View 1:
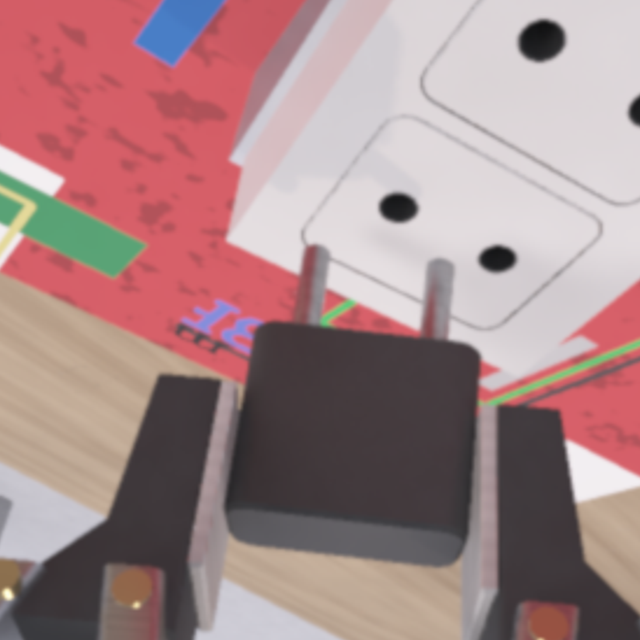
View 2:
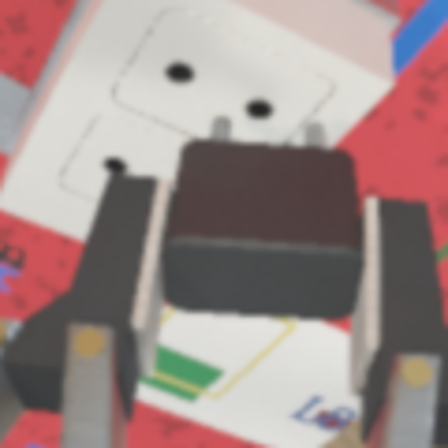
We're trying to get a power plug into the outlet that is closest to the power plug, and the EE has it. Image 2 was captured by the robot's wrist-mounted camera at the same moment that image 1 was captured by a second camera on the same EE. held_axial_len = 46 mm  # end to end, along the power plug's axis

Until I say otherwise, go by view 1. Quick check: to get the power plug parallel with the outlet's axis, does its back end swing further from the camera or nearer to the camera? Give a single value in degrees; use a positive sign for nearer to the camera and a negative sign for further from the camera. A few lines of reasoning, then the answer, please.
Tip at (378, 256)
30 mm back along its center line: (356, 434)
If it were straight, that would be at (363, 412)
The difference has a component of 26.1 px further from the camera
At about 4.25 px/mm, that's 26.1 / 4.25 = 6.1 mm
Its back end leans asin(6.1 / 30) = 12° that way, so its tip points nearer to the camera
Final answer: 12

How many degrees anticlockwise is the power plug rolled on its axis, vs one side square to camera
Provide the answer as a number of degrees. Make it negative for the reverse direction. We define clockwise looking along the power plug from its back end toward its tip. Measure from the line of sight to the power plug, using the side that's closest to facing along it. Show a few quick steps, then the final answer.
Across its tip, its midline runs from (303, 248) to (454, 265)
Square to the camera, that would run from (303, 247) to (454, 266)
So it's rolled about 1° anticlockwise
Final answer: 1

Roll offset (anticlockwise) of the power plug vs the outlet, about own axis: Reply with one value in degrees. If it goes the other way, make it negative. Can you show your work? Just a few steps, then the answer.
Across its tip, its midline runs from (303, 248) to (454, 265)
Matched to the outlet, that would run from (312, 228) to (441, 283)
So it's rolled about 28° anticlockwise
Final answer: 28

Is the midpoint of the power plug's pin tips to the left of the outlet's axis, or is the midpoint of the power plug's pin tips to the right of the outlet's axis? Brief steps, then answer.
Tip at (378, 256), outlet at (448, 234)
Gap along the axis ≈ 7.7 mm
Pushed straight in, it lands at (382, 222)
Its miss has a component of 67.3 px to the left
Scale that way ≈ 6.35 px/mm
Offset = 67.3 / 6.35 = 10.6 mm
Final answer: Left

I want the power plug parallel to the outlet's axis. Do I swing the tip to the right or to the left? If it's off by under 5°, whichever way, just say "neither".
neither

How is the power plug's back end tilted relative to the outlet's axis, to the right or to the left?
Left
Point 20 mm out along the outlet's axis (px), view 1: (444, 328)
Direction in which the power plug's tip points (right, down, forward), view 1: [0.11, -0.91, 0.40]
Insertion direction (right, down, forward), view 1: [0.08, -0.81, 0.58]
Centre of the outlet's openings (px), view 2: (220, 91)
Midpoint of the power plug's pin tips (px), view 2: (268, 125)
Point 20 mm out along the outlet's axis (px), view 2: (210, 162)
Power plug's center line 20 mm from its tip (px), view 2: (265, 186)
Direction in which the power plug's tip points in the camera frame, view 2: [0.03, -0.65, 0.76]
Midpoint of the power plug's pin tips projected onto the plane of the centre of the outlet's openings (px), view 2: (270, 99)
